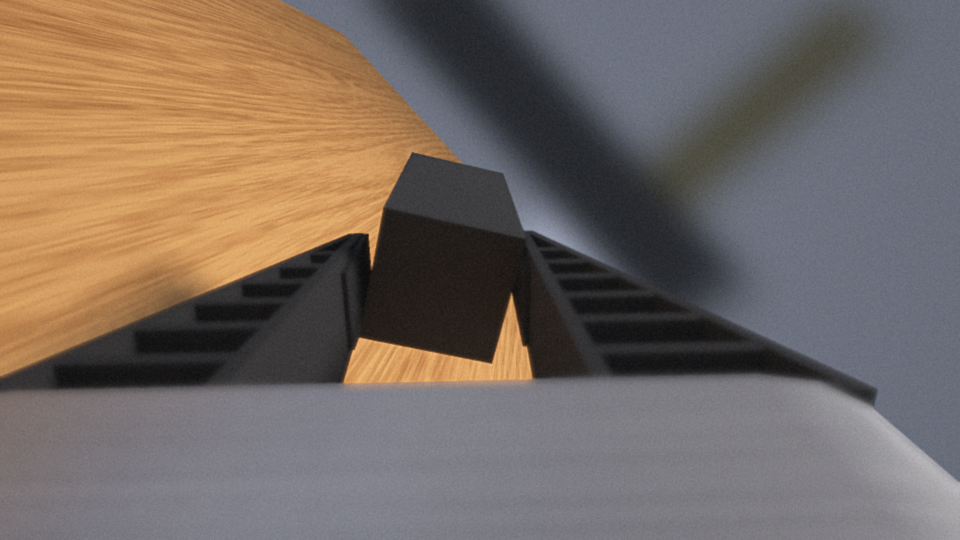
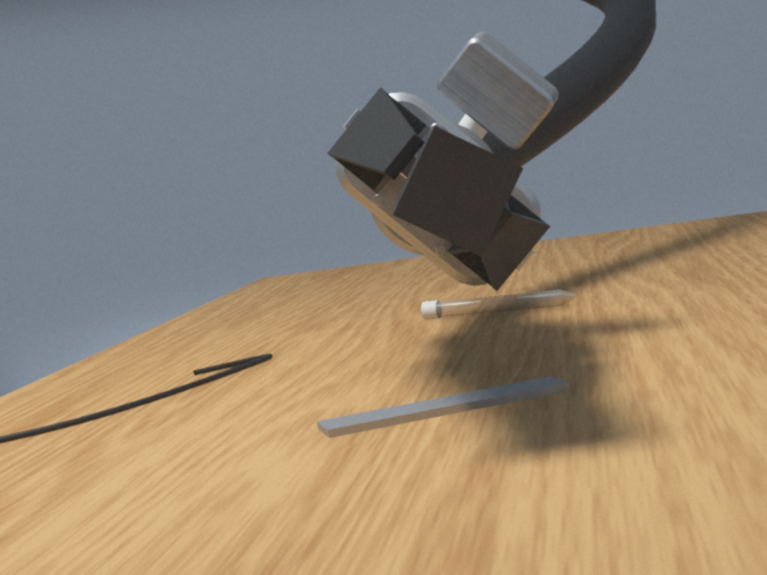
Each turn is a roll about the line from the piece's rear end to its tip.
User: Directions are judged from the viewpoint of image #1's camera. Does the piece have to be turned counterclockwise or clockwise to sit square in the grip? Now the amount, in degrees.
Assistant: counterclockwise, 14°

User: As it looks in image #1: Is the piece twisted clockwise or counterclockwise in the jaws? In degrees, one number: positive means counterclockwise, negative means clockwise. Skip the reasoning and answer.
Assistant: -14

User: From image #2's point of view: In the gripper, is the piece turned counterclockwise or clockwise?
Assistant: counterclockwise

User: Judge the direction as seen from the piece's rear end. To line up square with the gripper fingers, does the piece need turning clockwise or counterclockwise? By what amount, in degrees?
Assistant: counterclockwise, 14°

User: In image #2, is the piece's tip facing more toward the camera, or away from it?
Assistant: toward
